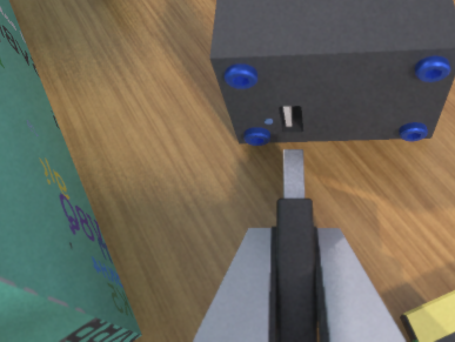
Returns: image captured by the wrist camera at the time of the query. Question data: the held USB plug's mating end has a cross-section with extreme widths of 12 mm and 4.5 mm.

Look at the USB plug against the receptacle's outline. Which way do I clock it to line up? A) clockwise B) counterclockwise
B
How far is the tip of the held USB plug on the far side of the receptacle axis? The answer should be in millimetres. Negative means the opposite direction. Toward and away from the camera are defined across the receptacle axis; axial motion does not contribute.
3.7
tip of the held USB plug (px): (293, 159)
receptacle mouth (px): (291, 119)
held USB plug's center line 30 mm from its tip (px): (295, 301)
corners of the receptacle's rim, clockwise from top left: (278, 106), (301, 105), (303, 131), (282, 132)
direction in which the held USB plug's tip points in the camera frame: [0.00, -0.81, 0.59]
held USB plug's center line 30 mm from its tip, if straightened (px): (294, 301)
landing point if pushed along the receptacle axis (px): (292, 127)
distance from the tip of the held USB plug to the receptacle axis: 3.7 mm
